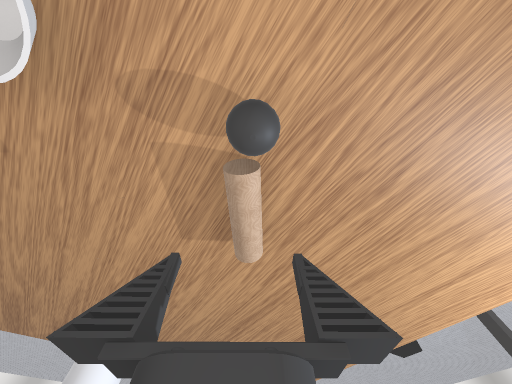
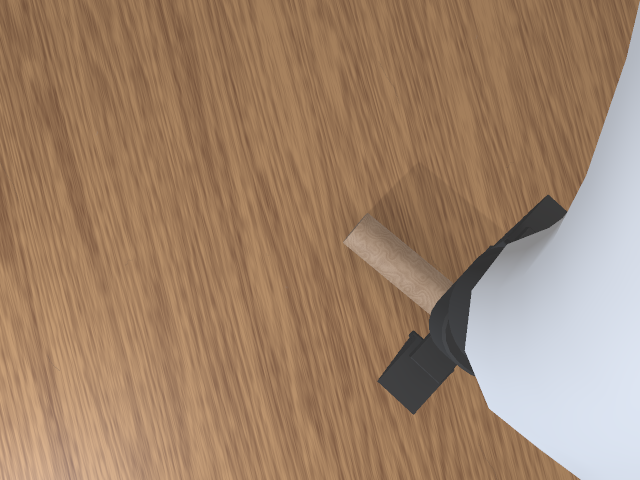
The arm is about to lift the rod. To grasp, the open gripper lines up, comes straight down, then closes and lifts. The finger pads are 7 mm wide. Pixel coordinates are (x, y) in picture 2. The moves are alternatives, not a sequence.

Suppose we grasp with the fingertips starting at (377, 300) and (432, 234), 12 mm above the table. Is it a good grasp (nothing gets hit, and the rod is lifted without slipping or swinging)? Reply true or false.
true

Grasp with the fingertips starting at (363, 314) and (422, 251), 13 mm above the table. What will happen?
It's held firmly, and lifts cleanly.

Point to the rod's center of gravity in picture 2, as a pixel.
(405, 269)

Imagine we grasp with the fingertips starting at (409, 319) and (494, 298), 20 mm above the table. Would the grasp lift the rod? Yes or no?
No

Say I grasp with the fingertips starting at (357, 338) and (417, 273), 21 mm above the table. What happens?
A finger hits the rod on the way in.

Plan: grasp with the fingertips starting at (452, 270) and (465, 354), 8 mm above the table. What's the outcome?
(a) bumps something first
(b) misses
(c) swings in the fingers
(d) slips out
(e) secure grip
a

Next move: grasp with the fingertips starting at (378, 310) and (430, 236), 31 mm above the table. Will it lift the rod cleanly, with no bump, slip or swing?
No.

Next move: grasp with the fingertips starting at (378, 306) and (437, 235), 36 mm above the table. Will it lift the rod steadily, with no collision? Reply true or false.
false

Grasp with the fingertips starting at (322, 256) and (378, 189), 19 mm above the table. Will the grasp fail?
Yes

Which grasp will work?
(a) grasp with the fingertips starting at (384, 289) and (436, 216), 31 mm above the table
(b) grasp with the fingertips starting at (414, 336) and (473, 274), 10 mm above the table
(b)
